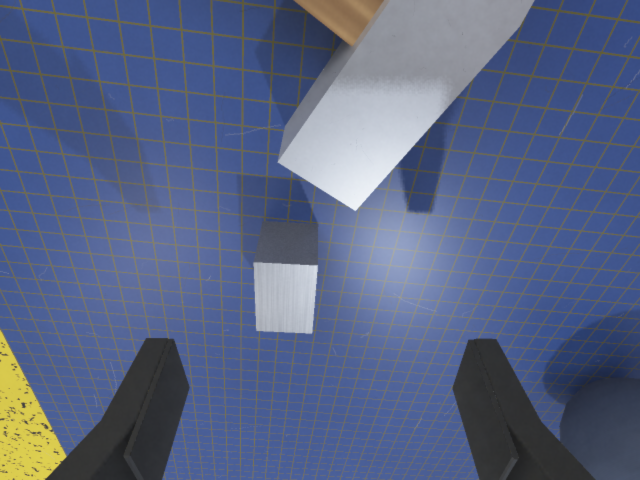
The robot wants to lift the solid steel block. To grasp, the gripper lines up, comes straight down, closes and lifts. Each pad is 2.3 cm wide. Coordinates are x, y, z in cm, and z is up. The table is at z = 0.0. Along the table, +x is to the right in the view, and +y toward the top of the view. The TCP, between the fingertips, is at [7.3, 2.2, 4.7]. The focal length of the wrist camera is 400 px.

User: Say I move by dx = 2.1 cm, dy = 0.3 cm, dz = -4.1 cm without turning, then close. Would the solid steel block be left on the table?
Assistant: Yes

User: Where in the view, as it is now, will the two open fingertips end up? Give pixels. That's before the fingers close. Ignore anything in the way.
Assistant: [267, 268] and [487, 268]

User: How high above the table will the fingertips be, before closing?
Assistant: 0.6 cm
